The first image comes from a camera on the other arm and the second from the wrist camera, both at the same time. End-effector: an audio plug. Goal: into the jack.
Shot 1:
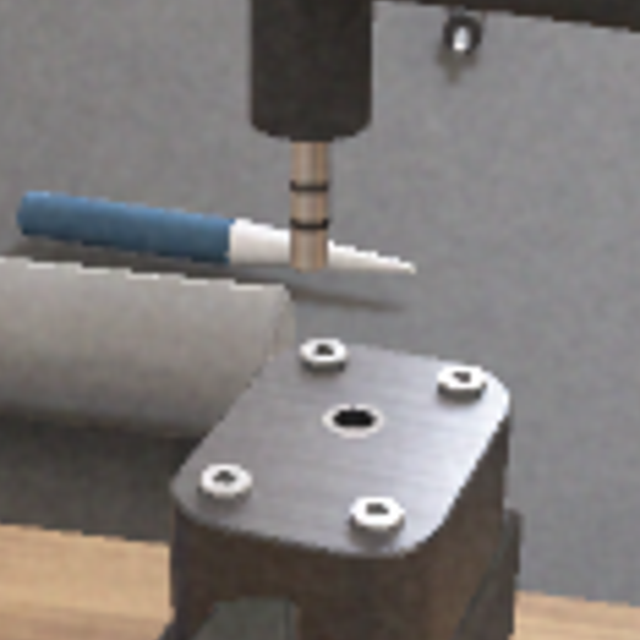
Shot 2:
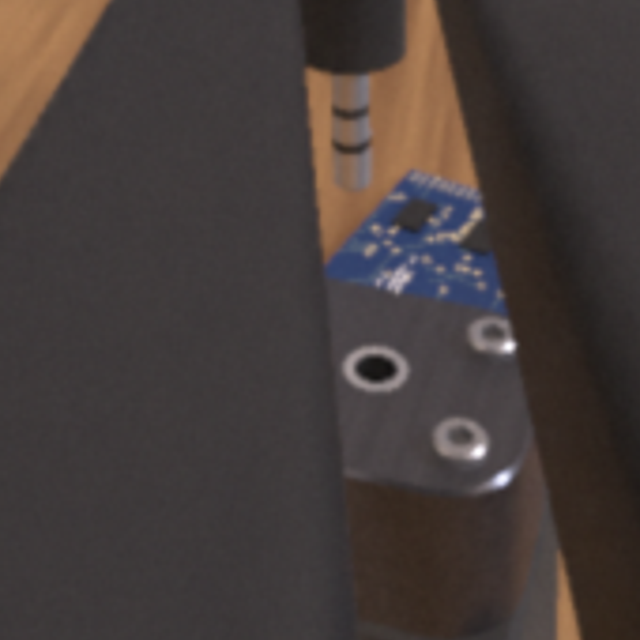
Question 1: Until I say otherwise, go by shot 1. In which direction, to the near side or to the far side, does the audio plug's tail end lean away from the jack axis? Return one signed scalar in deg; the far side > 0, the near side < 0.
0
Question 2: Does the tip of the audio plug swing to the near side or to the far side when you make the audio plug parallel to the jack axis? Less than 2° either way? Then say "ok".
ok
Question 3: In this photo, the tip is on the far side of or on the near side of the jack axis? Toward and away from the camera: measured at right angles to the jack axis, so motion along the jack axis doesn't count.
near side
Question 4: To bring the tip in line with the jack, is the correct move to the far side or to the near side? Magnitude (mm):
1.8 mm to the far side
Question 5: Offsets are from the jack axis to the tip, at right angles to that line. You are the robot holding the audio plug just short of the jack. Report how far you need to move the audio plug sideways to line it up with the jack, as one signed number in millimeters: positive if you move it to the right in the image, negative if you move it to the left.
+4.6 mm
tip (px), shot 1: x=309, y=267
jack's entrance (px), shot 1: x=354, y=420
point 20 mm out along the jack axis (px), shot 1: x=362, y=224
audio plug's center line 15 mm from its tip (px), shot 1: x=310, y=107
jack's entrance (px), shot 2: x=375, y=368
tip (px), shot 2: x=351, y=185
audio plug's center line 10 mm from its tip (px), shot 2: x=349, y=87
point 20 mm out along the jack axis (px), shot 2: x=374, y=179
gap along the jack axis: 16.5 mm
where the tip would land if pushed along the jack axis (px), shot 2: x=353, y=336
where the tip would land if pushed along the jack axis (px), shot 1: x=304, y=428
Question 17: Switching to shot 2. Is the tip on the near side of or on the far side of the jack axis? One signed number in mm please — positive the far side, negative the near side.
4.5
